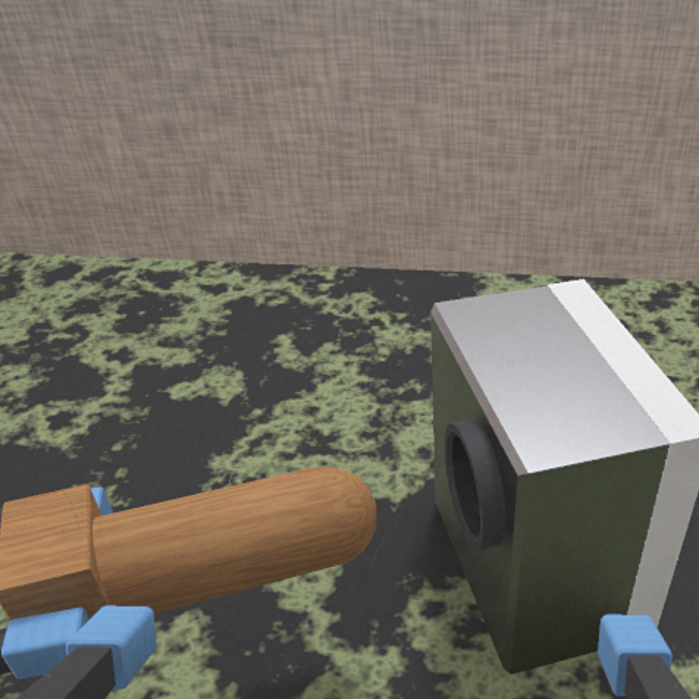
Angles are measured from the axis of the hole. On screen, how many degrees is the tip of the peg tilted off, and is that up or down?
2.1°, up
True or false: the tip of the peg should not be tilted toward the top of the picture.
True
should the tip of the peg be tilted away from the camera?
no
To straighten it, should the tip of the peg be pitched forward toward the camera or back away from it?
The tip should be pitched forward toward the camera.
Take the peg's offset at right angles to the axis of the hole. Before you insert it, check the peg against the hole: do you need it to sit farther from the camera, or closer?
Closer
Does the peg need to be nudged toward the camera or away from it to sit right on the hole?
Toward it
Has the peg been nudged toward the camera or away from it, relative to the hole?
Away from it
